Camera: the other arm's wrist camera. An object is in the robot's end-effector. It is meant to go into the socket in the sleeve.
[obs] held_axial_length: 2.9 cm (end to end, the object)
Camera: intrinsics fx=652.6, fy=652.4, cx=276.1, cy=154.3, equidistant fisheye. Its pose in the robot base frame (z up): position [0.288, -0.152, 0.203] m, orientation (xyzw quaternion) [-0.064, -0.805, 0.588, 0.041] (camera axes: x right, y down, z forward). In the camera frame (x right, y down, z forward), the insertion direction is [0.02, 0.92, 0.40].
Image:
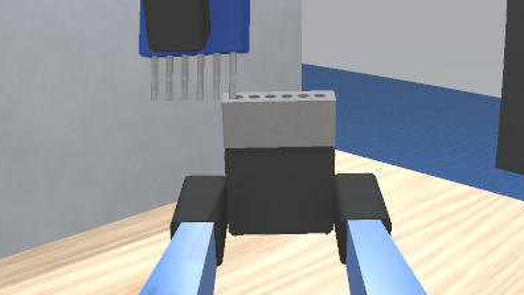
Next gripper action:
Swing the object's tail end 3 degrees to the left and 22 degrees nearer to the camera, pivoting on its leading end. Twist it 20 degrees anticlockwise, as seen from its tail end. Move the object 12.9 mm to the right and 6.4 mm further from the camera. Then guide it straight in.

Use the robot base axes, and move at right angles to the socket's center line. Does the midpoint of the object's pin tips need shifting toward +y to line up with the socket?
no

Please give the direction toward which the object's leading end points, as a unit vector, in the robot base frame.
[0.06, 0.27, -0.96]

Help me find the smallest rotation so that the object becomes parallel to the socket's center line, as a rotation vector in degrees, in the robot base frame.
[-22, 5, 0]

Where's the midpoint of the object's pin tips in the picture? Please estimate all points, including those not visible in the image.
(192, 99)

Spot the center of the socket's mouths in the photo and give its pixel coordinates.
(278, 96)

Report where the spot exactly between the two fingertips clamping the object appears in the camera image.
(192, 15)

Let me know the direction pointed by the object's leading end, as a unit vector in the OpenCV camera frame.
[-0.01, 1.00, 0.03]

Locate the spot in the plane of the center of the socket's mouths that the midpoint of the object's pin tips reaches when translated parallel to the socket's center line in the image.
(193, 113)

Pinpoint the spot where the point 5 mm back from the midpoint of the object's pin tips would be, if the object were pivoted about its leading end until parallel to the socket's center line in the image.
(190, 66)
